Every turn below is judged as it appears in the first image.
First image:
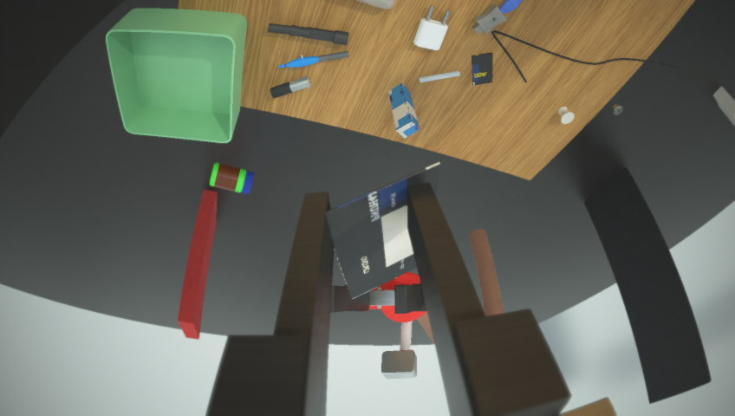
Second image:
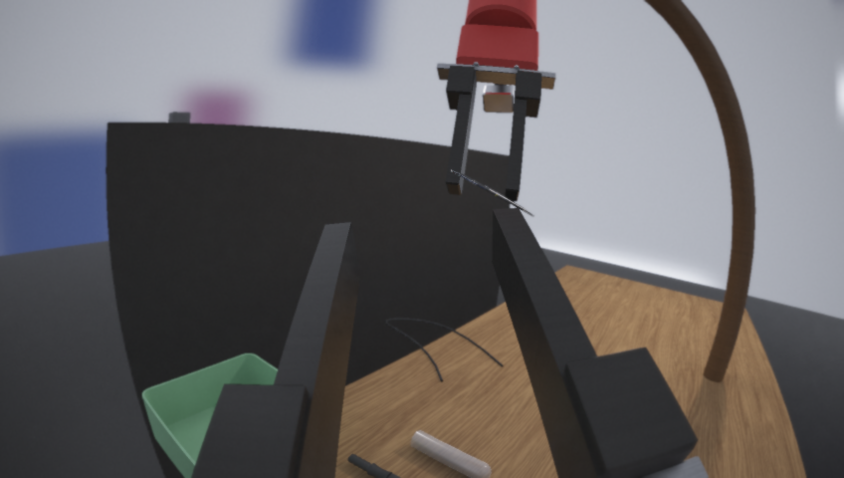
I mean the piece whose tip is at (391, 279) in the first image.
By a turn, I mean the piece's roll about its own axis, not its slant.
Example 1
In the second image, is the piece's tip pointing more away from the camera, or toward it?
Toward
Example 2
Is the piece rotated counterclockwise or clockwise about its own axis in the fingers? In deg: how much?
22 degrees counterclockwise
